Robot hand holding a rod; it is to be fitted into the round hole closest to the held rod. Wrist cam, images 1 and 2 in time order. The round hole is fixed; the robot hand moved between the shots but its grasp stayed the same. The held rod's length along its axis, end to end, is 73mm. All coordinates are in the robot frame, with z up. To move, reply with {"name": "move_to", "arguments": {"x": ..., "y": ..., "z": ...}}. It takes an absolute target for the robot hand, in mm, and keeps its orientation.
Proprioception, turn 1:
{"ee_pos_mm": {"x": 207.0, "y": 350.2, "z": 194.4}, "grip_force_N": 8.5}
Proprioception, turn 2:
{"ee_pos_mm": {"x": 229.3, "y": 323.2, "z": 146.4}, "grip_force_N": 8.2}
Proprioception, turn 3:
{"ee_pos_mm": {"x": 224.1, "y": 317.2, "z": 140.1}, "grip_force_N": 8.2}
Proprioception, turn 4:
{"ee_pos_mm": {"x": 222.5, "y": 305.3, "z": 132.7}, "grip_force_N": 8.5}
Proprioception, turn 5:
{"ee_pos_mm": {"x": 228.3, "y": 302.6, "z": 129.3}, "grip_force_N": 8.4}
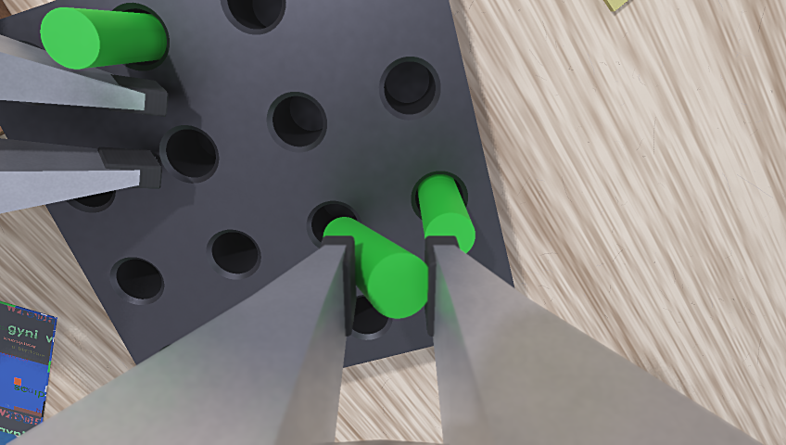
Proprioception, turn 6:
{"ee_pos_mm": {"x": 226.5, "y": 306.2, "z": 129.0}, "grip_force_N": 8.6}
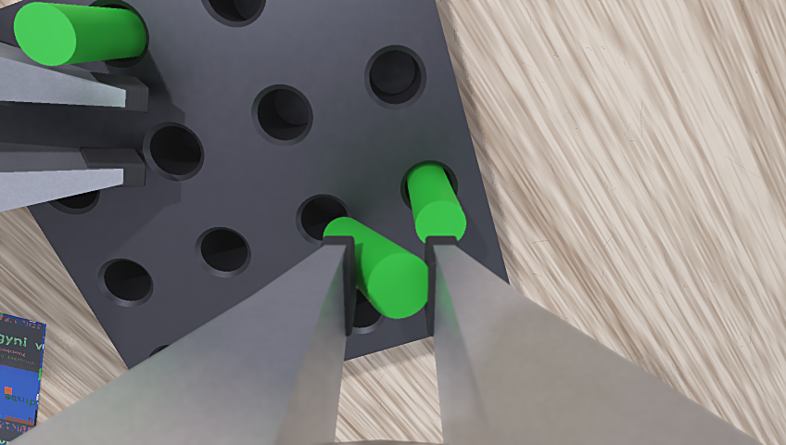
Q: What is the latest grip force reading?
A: 8.6 N
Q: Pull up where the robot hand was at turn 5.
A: {"x": 228.3, "y": 302.6, "z": 129.3}
